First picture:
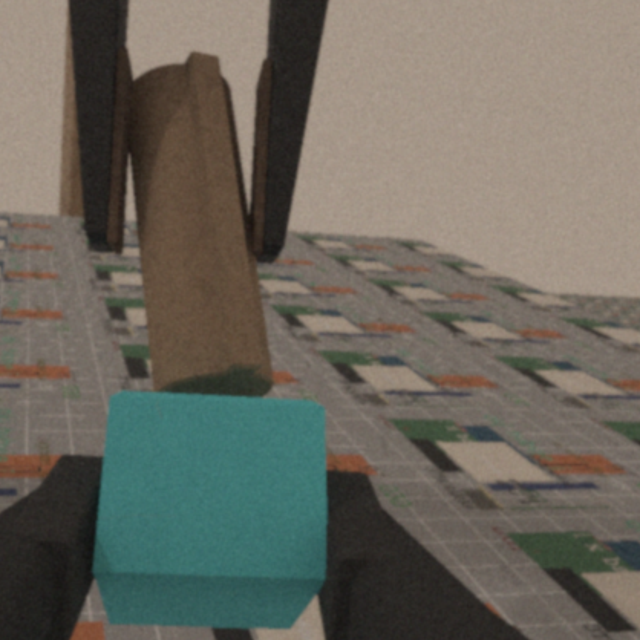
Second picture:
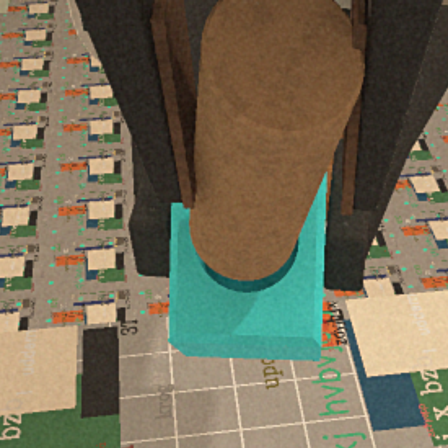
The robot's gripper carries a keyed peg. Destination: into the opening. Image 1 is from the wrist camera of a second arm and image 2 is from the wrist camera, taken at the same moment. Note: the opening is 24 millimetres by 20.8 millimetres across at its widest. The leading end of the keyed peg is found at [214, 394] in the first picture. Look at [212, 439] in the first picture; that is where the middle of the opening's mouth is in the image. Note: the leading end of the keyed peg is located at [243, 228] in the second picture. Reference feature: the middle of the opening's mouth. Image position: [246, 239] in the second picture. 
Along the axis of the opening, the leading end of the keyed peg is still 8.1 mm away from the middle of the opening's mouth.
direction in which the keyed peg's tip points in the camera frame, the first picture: [0.14, 0.94, -0.33]
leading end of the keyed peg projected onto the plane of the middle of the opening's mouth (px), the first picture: [213, 439]
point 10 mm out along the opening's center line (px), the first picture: [215, 383]

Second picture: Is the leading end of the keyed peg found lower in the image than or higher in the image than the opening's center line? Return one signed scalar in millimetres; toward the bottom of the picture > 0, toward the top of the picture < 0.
0.0
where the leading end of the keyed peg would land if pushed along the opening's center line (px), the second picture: [246, 239]

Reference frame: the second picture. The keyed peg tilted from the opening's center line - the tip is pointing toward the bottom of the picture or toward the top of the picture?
down

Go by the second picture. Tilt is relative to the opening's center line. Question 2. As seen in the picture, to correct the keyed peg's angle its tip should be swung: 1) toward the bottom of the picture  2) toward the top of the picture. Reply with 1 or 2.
2

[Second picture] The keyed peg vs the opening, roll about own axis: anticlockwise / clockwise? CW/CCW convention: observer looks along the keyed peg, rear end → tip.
anticlockwise
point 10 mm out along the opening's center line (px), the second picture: [242, 226]

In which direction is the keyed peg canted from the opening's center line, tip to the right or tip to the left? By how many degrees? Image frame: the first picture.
right, 9°
